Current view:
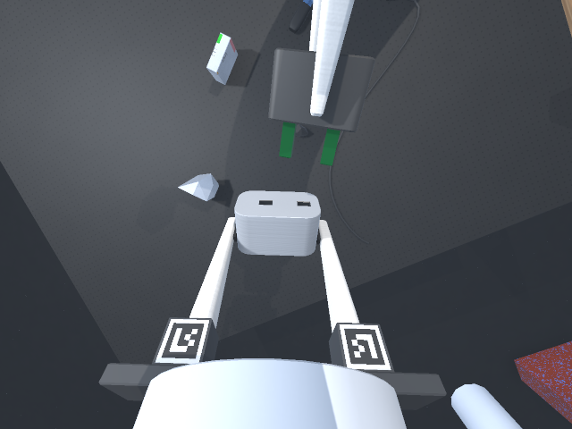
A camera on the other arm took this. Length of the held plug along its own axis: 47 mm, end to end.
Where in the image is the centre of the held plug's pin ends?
(305, 160)
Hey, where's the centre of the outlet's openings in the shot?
(284, 203)
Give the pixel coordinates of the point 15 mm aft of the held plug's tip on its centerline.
(310, 131)
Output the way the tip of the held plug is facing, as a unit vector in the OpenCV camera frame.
[-0.12, 0.88, 0.46]
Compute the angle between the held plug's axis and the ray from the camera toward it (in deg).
77
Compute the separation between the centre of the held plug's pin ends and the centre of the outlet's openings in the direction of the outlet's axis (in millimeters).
24.7
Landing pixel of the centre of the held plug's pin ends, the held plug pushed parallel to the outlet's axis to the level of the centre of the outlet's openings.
(301, 201)
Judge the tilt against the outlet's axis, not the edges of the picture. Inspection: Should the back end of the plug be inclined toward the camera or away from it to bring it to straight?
The back end should be inclined 6° toward the camera.
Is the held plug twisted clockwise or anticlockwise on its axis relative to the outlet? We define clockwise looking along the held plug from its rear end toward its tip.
Clockwise
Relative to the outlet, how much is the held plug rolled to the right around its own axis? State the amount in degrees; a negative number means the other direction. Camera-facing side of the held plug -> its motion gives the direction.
-14
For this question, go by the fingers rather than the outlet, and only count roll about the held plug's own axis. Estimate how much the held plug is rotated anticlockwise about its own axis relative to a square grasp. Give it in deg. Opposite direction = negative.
-15
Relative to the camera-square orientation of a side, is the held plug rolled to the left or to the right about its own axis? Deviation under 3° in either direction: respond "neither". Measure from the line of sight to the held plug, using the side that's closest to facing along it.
Left
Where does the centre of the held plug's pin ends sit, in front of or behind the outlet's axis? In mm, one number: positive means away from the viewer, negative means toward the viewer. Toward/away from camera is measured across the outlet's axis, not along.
3.7
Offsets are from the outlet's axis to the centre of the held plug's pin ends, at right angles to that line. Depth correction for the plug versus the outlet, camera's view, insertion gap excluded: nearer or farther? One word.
nearer
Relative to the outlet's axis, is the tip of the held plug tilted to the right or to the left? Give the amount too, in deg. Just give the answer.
5° left
